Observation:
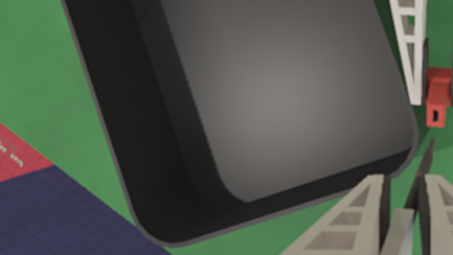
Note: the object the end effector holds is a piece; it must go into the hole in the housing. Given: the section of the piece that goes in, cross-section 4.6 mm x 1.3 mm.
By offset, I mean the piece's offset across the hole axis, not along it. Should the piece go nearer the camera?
Yes

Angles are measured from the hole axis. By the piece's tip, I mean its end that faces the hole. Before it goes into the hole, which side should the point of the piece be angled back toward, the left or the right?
It should be angled back toward the left.

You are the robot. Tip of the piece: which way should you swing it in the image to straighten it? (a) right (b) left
b

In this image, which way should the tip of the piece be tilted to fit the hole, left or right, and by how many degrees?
Left, 4 degrees

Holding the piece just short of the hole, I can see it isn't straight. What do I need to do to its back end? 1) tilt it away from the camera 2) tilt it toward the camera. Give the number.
1

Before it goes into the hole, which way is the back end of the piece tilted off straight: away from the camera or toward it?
The back end is tilted 20° toward the camera.
